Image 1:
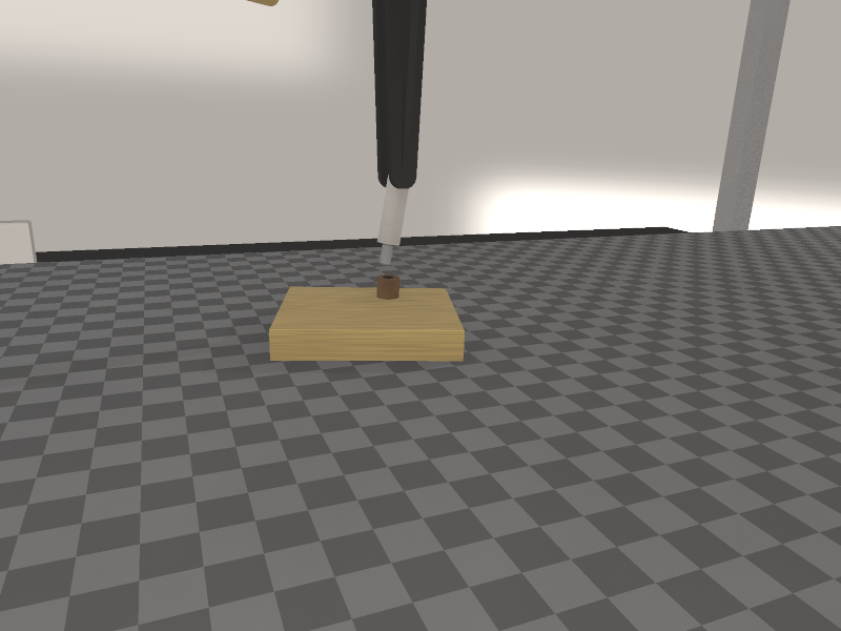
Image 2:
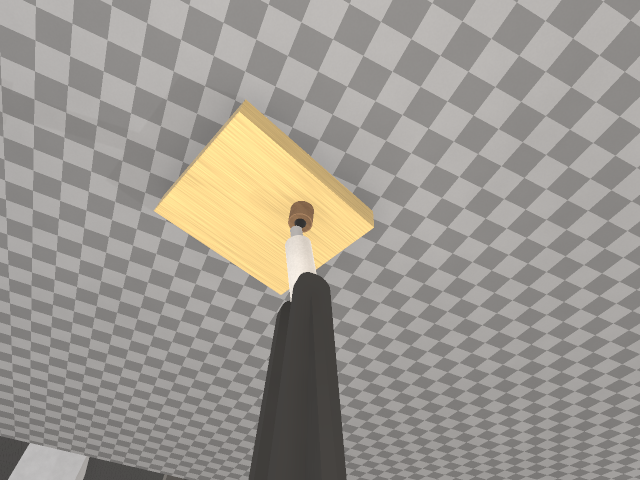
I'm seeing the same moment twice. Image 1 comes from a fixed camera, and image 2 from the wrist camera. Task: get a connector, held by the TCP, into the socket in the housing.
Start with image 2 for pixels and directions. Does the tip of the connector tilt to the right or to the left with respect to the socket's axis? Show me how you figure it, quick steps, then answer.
Tip at (295, 229)
20 mm back along its center line: (300, 259)
If it were straight, that would be at (291, 258)
The difference has a component of 9.0 px to the right
At about 2.38 px/mm, that's 9.0 / 2.38 = 3.8 mm
Its tail end leans asin(3.8 / 20) = 11° that way, so its tip points to the left
Answer: Left
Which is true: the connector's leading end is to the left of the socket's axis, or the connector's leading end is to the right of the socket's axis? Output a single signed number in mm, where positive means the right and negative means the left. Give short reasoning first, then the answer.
Tip at (295, 229), socket at (300, 223)
Gap along the axis ≈ 6.5 mm
Pushed straight in, it lands at (297, 220)
Its miss has a component of 3.3 px to the left
Scale that way ≈ 2.12 px/mm
Offset = 3.3 / 2.12 = 1.6 mm
Answer: -1.6
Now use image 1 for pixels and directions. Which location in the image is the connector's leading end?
(384, 264)
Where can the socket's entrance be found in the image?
(388, 277)
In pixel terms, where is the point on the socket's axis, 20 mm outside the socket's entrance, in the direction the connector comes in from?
(388, 238)
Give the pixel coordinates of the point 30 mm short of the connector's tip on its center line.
(394, 206)
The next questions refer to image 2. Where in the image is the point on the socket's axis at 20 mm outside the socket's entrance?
(295, 250)
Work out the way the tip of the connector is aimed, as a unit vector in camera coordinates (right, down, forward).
[-0.13, -0.65, 0.75]
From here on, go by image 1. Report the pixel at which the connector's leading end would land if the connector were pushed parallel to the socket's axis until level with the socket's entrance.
(384, 277)
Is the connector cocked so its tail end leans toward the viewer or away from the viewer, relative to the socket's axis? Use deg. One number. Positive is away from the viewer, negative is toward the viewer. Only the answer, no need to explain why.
7
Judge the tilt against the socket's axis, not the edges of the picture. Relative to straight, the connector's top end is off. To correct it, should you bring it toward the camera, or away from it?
toward
